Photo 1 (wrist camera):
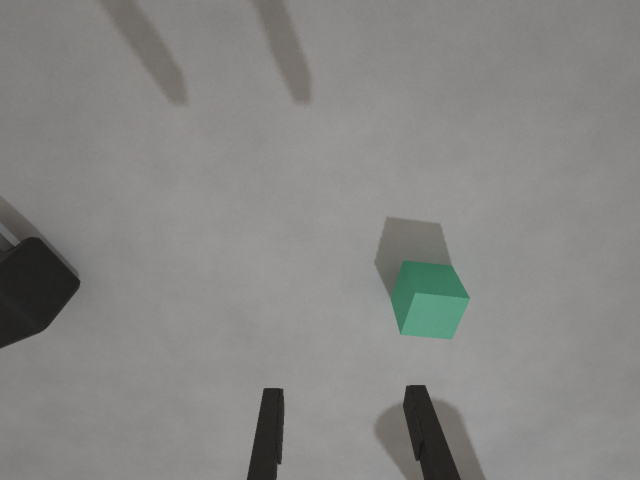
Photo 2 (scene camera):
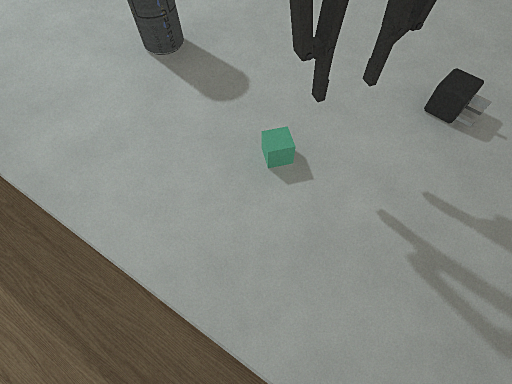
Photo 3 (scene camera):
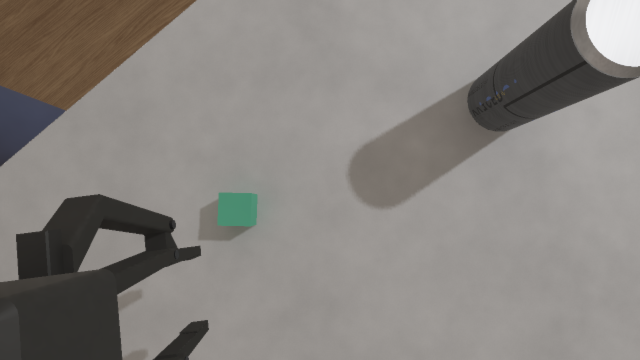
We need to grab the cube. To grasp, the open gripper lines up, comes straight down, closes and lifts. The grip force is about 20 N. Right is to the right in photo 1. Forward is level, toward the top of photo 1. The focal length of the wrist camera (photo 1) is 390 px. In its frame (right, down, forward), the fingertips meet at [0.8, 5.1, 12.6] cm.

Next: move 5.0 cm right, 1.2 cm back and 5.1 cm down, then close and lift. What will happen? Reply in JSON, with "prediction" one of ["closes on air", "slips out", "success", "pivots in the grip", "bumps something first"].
{"prediction": "closes on air"}

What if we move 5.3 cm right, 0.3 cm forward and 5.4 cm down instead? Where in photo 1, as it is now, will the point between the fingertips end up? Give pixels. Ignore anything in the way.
[454, 284]

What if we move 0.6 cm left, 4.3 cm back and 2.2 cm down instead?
[322, 417]

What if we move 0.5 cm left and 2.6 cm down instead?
[326, 337]

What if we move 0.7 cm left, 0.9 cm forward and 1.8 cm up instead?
[323, 431]

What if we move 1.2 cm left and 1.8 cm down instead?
[307, 354]

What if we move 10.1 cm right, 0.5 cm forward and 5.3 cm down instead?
[564, 281]
